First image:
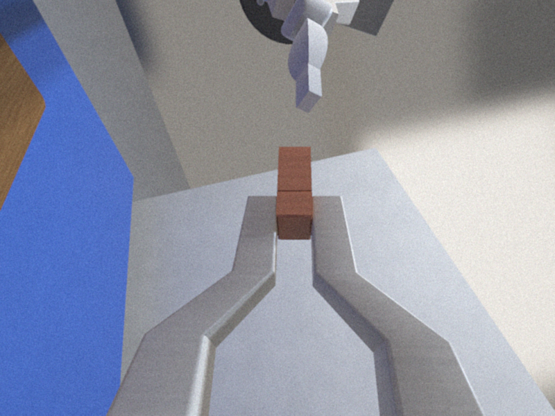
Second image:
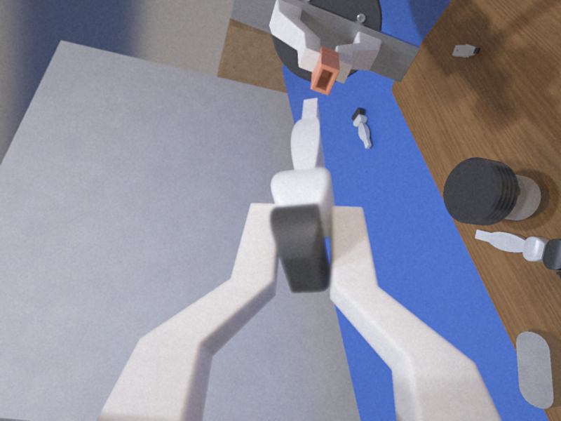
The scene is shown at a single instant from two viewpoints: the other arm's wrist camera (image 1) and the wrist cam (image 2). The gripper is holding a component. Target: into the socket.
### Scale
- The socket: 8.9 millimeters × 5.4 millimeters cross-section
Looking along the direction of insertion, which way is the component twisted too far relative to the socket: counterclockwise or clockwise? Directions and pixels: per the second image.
counterclockwise

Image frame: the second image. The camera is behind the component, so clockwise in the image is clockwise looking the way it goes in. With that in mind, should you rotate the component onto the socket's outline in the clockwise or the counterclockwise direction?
Rotate it in the clockwise direction.

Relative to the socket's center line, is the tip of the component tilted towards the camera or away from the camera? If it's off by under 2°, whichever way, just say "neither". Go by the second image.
neither

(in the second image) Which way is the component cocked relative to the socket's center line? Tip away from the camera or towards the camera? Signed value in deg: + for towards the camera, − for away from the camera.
0

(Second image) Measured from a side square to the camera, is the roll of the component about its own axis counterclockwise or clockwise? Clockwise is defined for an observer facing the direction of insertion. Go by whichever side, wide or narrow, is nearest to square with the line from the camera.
Counterclockwise

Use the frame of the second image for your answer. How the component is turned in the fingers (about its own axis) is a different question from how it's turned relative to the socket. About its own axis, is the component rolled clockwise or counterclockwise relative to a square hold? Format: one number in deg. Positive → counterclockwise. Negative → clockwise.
11

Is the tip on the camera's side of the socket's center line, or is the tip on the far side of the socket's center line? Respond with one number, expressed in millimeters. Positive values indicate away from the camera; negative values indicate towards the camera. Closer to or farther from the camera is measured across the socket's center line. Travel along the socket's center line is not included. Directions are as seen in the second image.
-0.6

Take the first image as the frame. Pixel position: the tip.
[308, 102]

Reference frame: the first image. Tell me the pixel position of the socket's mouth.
[294, 160]

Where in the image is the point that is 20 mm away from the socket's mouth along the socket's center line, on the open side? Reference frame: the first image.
[294, 115]

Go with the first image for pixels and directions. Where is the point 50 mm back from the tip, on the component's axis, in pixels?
[306, 27]

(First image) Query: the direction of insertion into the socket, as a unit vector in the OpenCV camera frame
[-0.04, 0.82, -0.57]

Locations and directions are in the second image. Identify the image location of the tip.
[312, 108]

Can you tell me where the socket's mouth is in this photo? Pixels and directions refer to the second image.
[324, 80]

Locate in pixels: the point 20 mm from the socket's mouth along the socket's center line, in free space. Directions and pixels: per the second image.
[324, 100]

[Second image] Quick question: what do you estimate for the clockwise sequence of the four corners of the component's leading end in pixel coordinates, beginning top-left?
[304, 99], [317, 97], [319, 117], [307, 118]

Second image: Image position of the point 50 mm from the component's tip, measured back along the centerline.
[306, 190]

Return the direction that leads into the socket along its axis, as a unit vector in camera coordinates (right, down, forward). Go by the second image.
[0.10, -0.68, 0.72]

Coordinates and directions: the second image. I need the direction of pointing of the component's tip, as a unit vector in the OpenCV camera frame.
[0.10, -0.68, 0.72]

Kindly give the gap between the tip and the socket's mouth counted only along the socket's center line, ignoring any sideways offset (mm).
28.2 mm

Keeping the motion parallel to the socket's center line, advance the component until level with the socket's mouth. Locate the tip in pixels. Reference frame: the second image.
[314, 79]

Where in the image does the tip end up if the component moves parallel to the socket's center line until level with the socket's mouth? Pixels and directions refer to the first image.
[310, 162]

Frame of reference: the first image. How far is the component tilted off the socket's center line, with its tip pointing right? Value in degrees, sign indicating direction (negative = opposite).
0
